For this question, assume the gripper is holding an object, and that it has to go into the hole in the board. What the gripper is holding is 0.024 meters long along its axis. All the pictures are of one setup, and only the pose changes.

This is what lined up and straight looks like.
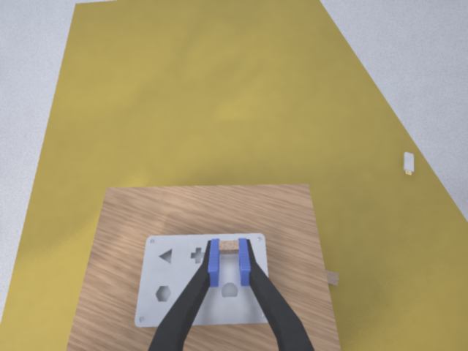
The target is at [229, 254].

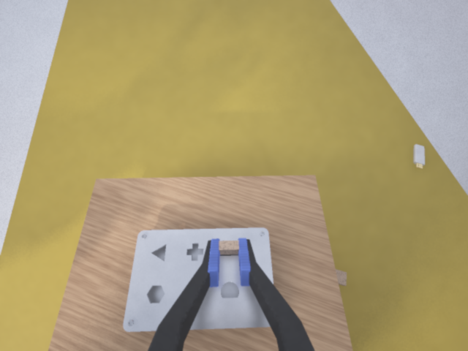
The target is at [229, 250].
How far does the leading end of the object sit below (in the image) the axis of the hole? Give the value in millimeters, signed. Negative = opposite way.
-0.2

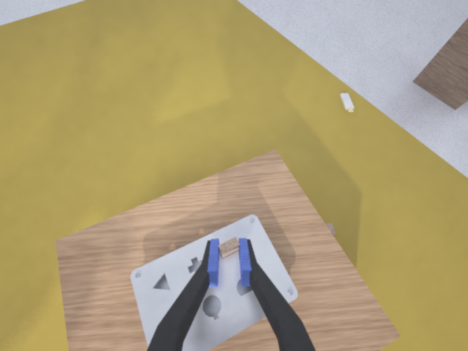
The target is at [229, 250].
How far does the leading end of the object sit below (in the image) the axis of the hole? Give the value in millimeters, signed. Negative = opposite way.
+0.1

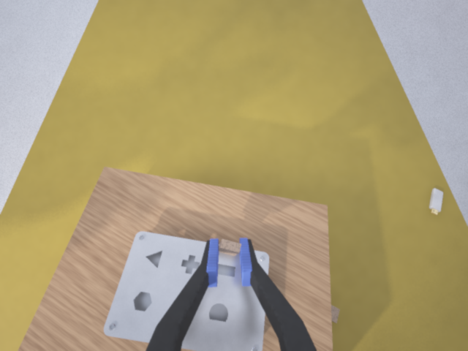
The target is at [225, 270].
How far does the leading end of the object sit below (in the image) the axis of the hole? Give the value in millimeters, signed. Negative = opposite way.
-15.4

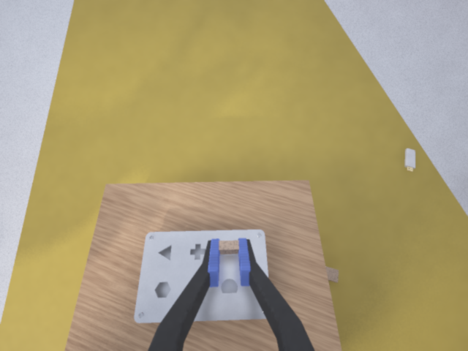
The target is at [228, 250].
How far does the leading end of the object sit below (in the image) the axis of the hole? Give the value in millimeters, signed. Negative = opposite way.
+2.7

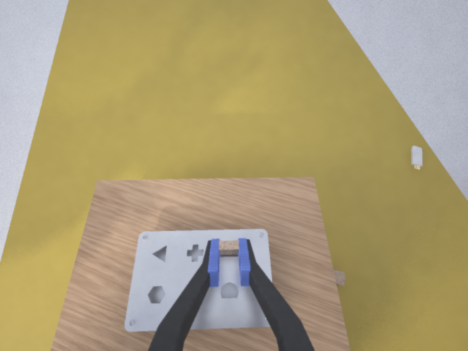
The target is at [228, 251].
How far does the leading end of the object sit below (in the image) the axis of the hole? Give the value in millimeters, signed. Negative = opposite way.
-0.4

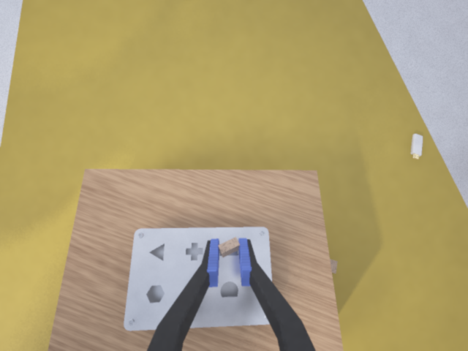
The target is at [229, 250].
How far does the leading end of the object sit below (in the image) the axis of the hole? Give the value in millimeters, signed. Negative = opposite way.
-0.4

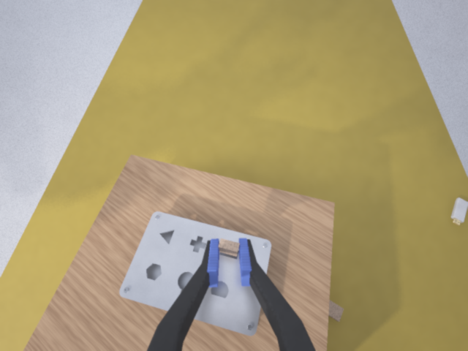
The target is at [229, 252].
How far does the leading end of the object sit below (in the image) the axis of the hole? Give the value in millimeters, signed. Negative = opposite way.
-0.2
